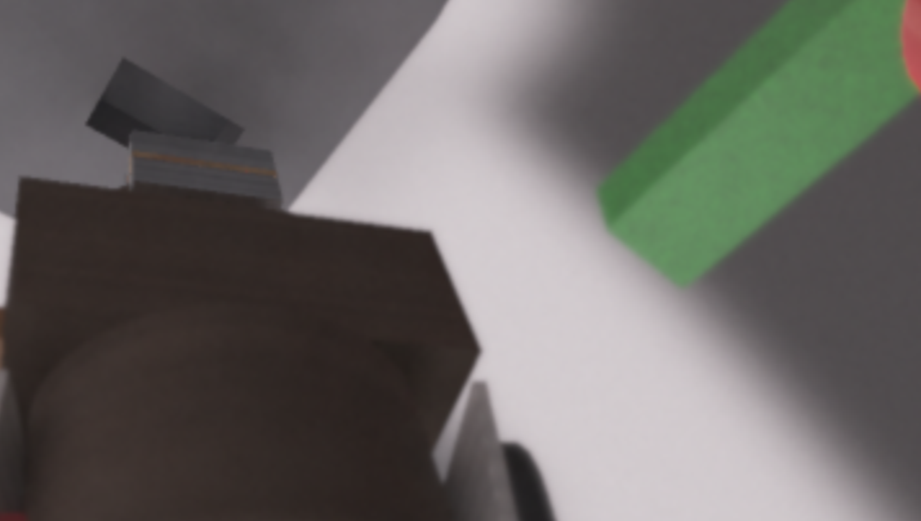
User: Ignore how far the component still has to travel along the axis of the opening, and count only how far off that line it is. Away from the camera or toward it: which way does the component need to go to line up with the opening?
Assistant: toward
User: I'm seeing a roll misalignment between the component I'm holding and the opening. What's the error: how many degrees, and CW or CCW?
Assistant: 21° CCW
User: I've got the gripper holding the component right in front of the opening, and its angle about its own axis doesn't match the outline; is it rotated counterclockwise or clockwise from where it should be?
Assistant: It's rotated 21° counterclockwise from where it should be.
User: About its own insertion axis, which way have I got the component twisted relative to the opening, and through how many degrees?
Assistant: Counterclockwise, through 21 degrees.
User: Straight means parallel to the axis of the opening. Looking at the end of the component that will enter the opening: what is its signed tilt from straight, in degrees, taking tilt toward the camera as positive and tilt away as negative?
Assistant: -2°
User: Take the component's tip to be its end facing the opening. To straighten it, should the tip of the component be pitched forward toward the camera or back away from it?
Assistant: The tip should be pitched forward toward the camera.
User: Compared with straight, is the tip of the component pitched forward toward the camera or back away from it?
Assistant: The tip is pitched back away from the camera.
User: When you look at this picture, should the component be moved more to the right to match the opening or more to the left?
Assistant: left
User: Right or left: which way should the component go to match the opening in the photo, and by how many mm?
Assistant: Left, 3.4 mm
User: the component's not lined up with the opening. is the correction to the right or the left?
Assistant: to the left
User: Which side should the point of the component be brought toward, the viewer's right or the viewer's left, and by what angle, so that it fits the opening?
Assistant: The viewer's right, 5°
